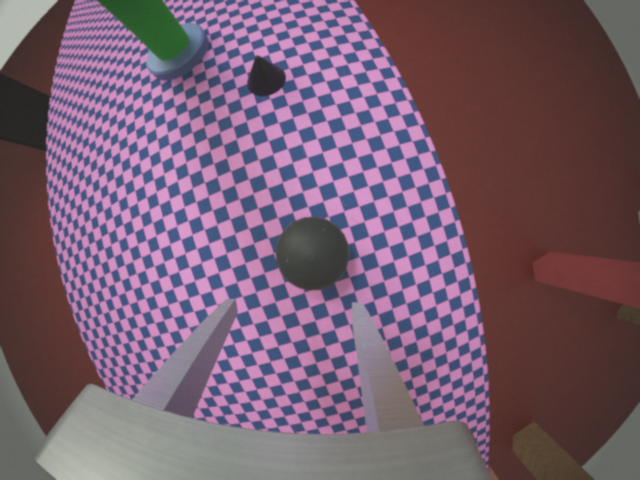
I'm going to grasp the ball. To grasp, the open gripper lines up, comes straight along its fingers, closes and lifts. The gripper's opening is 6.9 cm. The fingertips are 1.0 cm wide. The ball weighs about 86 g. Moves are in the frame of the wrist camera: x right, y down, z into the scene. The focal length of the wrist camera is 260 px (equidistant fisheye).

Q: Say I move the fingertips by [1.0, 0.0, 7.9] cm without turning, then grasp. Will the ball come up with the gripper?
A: No

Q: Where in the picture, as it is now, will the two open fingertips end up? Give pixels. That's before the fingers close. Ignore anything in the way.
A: [274, 284] and [352, 285]
